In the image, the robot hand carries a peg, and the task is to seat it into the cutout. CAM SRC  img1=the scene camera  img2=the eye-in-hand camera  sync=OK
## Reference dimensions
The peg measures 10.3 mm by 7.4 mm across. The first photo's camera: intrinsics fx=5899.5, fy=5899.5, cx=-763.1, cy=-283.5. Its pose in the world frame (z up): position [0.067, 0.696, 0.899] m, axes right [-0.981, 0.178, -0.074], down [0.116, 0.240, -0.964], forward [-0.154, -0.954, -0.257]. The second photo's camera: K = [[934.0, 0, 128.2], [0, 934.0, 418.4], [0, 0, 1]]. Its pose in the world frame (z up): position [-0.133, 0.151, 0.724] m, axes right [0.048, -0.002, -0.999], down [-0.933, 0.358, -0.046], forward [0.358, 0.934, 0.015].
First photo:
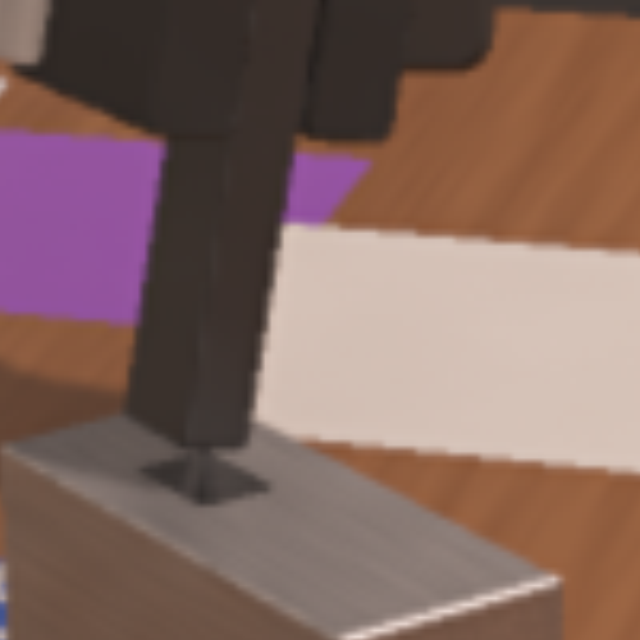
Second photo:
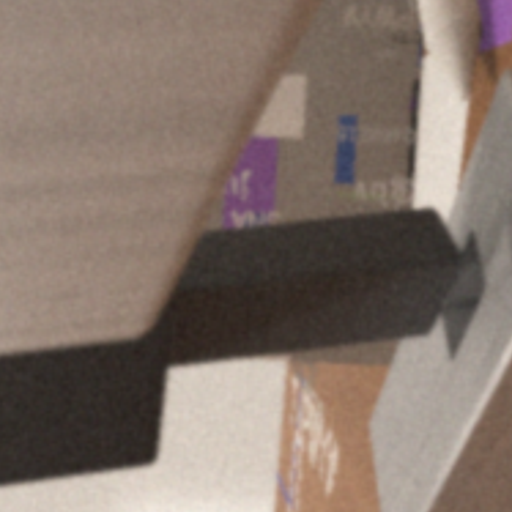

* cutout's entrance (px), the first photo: (205, 478)
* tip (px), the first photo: (184, 435)
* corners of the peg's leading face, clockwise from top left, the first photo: (129, 420), (184, 420), (240, 449), (184, 449)
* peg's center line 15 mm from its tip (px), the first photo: (210, 271)
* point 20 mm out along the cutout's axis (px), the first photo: (198, 266)
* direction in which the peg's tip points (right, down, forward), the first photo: [-0.13, 0.98, 0.14]
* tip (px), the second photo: (437, 271)
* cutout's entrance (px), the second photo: (461, 296)
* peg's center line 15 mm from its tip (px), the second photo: (280, 290)
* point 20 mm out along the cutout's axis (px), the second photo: (250, 287)
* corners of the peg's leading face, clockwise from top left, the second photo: (440, 213), (465, 260), (434, 327), (412, 281)
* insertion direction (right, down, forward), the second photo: [1.00, 0.05, -0.01]
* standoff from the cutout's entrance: 3.1 mm
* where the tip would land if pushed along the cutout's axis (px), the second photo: (471, 273)
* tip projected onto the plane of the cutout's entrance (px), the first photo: (185, 468)

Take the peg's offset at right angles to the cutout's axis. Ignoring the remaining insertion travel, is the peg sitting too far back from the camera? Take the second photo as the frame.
No.

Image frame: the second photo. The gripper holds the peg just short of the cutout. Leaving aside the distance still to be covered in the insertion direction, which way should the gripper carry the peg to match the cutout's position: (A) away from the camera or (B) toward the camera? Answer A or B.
A

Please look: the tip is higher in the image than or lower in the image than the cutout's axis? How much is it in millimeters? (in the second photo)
2.2 mm higher

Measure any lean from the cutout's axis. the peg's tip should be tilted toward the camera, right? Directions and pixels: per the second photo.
yes
